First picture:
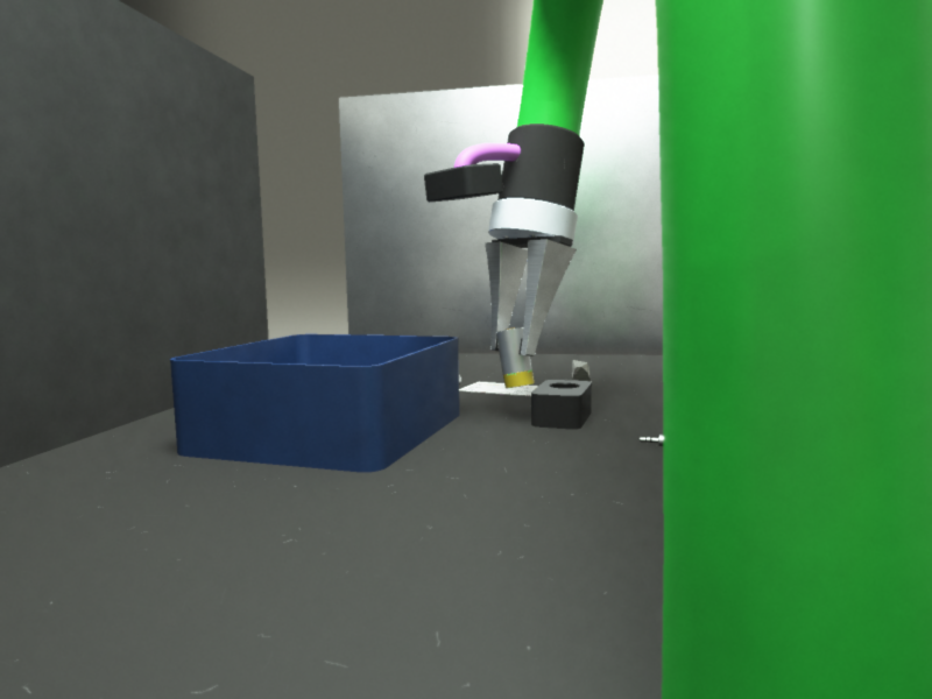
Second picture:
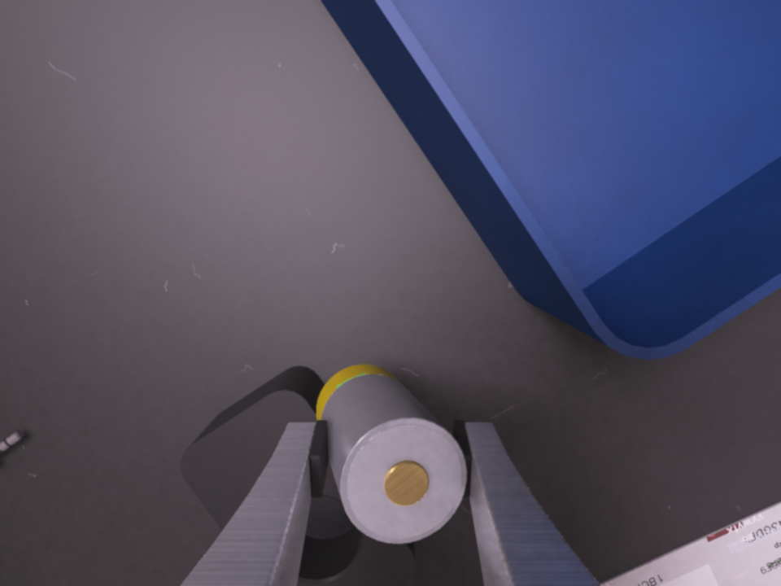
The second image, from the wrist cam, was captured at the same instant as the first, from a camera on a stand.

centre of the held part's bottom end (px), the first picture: (519, 386)
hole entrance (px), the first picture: (564, 385)
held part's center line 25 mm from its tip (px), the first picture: (515, 357)
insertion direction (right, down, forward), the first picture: [0.02, 0.99, 0.13]
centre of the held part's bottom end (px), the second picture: (361, 409)
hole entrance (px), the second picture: (314, 539)
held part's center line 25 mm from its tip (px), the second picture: (379, 439)
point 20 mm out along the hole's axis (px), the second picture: (304, 581)
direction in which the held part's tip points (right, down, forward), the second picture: [-0.22, -0.09, 0.97]
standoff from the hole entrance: 0.3 cm
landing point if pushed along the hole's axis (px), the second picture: (362, 405)
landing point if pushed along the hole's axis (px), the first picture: (519, 389)
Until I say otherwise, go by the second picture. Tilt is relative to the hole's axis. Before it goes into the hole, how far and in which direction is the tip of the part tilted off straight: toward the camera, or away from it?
4° away from the camera
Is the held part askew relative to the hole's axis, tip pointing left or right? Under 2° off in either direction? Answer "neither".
left
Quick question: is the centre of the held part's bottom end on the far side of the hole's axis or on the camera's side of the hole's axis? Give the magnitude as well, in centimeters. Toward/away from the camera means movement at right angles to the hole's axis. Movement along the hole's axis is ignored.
4.3 cm to the camera's side
